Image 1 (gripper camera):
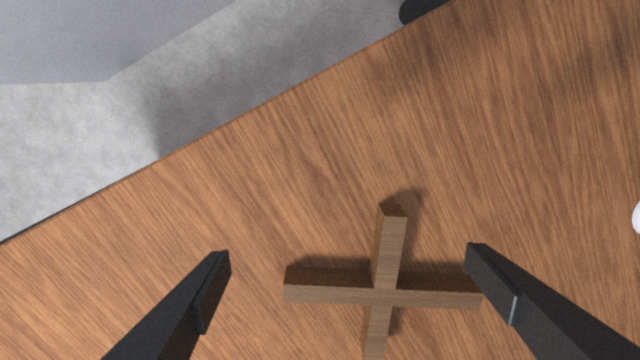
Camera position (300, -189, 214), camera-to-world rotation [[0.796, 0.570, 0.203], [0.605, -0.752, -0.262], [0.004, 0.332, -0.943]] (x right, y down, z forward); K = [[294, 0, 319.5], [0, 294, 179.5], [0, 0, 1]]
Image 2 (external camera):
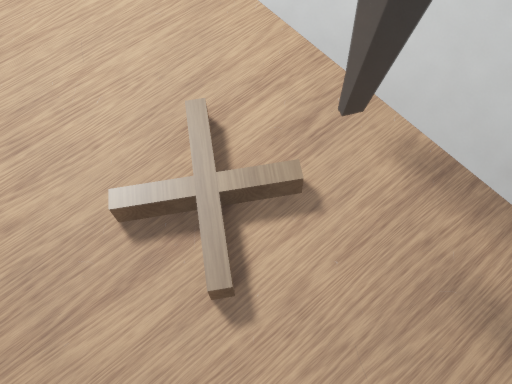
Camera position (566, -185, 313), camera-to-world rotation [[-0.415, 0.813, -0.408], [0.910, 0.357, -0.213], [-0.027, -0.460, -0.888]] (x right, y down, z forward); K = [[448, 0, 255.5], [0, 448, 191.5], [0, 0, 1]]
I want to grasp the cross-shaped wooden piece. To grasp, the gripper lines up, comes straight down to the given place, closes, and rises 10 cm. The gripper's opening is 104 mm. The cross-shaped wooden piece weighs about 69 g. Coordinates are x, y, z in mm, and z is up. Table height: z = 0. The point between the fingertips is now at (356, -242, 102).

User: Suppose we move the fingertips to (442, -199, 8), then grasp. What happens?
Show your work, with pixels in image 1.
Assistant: Open fingertips: (391, 207) and (526, 202)
Their height above the table: 8 mm
Way in: a finger hits the cross-shaped wooden piece at (395, 216).
Answer: A finger hits the cross-shaped wooden piece on the way in.

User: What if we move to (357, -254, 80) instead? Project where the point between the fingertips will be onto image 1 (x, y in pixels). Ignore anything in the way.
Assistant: (331, 250)

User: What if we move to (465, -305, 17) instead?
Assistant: (391, 315)

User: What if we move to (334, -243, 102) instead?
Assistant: (306, 232)

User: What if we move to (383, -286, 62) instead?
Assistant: (331, 290)

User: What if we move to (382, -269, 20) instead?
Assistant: (342, 235)

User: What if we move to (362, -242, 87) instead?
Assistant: (353, 245)
